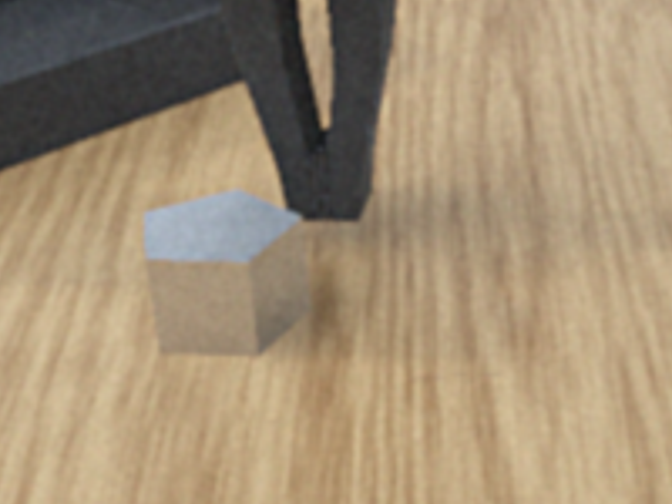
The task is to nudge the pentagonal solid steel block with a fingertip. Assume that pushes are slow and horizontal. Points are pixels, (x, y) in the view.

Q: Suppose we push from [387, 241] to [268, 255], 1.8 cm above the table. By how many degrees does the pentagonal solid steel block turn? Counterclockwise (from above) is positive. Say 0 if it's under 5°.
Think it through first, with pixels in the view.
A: In the view, it goes mostly left.
The center of mass is at [221, 274]. Projected to the push's height, it's at [219, 261].
The push's line passes through the center of mass.
Pushing left, through the center of mass, slides it with almost no turn.
Answer: 0
